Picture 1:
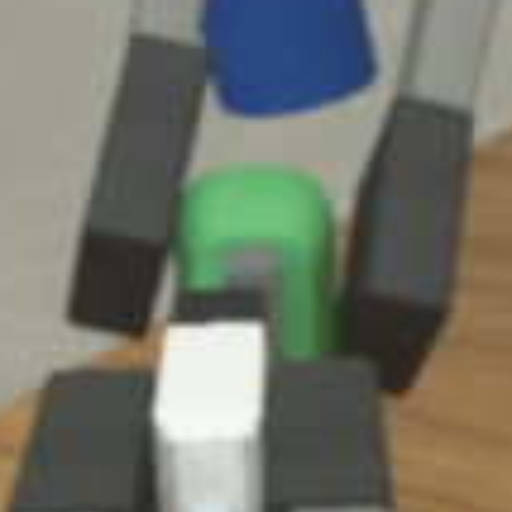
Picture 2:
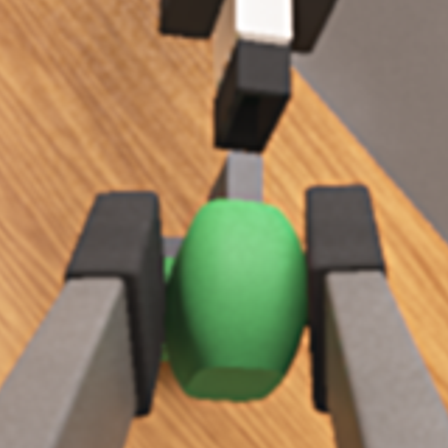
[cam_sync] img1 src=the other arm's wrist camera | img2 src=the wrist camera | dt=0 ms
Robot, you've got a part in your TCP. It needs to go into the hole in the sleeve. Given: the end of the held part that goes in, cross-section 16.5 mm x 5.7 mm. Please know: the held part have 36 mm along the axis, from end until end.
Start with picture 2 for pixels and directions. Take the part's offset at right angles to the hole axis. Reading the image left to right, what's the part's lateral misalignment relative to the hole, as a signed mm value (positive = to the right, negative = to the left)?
-2.9 mm
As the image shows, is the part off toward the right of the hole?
No
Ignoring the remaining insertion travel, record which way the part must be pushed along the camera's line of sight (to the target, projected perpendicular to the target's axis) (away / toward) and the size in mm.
Away, 1.1 mm
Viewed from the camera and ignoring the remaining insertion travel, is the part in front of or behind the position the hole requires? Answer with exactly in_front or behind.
in_front
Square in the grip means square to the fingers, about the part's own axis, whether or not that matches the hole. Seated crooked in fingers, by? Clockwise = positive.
+16°
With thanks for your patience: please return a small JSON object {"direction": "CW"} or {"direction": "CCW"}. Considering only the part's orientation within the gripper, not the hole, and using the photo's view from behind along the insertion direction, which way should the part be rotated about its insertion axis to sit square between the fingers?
{"direction": "CCW"}
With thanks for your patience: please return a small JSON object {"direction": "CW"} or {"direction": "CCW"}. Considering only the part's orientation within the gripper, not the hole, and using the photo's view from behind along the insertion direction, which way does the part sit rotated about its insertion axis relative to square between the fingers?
{"direction": "CW"}
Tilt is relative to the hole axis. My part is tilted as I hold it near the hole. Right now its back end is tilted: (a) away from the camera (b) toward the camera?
a
